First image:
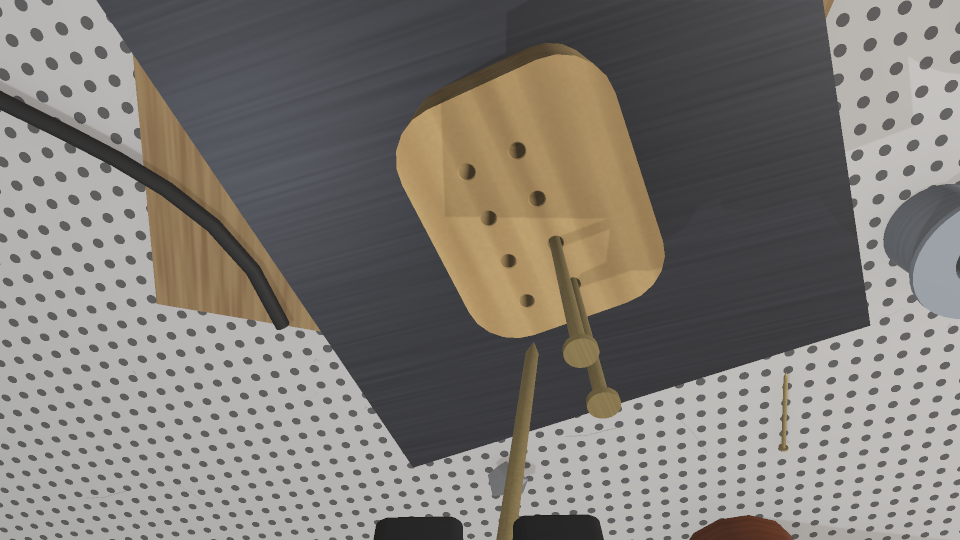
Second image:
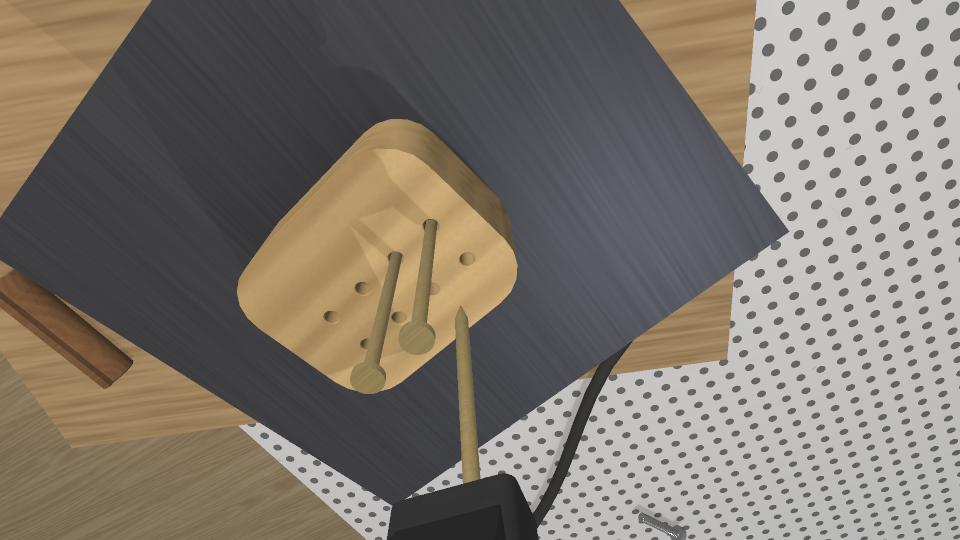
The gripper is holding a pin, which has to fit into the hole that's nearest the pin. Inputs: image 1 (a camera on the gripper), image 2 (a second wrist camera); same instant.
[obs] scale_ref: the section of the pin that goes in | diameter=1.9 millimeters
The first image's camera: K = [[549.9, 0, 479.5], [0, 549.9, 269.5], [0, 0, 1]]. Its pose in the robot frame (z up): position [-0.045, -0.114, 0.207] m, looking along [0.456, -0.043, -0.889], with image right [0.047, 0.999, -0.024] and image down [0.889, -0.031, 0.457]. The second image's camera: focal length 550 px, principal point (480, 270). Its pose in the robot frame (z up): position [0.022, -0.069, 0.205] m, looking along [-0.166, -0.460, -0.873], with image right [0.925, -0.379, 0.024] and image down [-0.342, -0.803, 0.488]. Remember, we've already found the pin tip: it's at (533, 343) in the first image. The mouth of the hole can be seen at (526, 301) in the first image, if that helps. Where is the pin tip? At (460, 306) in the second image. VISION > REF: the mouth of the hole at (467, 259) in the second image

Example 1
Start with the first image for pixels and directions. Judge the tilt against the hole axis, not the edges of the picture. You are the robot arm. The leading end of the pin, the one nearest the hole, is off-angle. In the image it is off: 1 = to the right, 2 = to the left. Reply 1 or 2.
1

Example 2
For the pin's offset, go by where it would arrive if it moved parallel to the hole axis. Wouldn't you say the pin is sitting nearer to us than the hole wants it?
Yes

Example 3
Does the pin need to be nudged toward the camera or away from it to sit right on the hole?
Away from it

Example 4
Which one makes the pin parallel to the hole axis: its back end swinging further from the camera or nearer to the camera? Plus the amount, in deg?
Further, 1°

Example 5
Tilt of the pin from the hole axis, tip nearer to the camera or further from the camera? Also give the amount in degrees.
Further, 1°

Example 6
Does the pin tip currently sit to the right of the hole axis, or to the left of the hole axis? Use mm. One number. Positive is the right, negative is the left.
0.4

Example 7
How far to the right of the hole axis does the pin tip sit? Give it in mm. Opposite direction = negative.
0.4
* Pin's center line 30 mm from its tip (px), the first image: (511, 503)
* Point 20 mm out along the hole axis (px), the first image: (533, 370)
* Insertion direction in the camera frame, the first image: [0.02, -0.46, 0.89]
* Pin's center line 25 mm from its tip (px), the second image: (469, 452)
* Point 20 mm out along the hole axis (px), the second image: (468, 327)
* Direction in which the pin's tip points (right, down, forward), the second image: [-0.07, -0.60, 0.80]
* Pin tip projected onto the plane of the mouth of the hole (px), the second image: (461, 260)
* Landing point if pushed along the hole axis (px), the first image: (528, 296)

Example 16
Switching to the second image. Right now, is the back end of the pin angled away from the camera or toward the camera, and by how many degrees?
Away from the camera, 8 degrees

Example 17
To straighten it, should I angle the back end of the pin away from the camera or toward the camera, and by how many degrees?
Toward the camera, 8 degrees
